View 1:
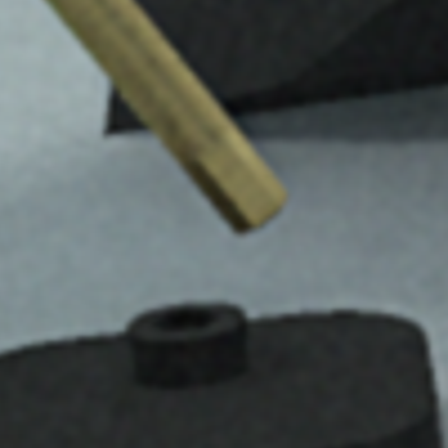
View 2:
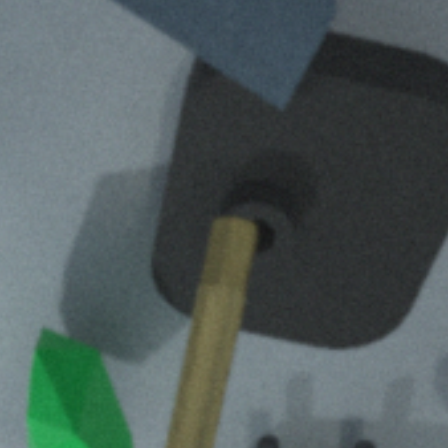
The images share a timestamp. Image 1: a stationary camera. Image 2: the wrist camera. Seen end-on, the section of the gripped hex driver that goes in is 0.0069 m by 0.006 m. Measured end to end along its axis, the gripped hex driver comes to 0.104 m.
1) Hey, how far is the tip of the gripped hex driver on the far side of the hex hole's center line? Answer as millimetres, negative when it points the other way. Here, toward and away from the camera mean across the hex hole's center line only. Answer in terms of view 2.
-9.5
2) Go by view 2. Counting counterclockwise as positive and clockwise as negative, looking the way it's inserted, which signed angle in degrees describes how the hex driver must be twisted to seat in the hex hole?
-14°
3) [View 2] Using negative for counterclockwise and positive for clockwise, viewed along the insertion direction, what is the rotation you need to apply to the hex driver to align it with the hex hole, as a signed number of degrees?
+14°
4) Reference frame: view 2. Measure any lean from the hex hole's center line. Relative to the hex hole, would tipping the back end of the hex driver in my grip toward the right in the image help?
Yes
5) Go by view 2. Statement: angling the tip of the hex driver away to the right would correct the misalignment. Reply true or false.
false
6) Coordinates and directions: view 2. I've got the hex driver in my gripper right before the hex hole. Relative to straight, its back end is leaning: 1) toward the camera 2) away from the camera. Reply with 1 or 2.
2
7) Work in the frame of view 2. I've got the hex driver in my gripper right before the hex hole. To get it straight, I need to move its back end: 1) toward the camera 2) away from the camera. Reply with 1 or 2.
1
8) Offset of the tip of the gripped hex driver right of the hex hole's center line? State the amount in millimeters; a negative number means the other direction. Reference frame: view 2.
-2.9
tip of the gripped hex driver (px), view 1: (264, 217)
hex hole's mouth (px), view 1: (186, 321)
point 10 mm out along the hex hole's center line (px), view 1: (174, 229)
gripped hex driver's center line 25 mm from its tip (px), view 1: (113, 30)
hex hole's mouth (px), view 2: (254, 236)
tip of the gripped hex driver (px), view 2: (236, 223)
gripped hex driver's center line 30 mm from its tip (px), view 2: (192, 430)
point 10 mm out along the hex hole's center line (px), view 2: (248, 282)
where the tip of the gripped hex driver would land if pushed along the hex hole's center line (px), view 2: (242, 181)
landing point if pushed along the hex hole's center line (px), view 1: (274, 299)
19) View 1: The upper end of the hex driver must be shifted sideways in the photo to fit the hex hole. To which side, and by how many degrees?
Right, 31°
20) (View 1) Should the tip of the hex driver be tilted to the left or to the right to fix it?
The tip should be tilted to the left.
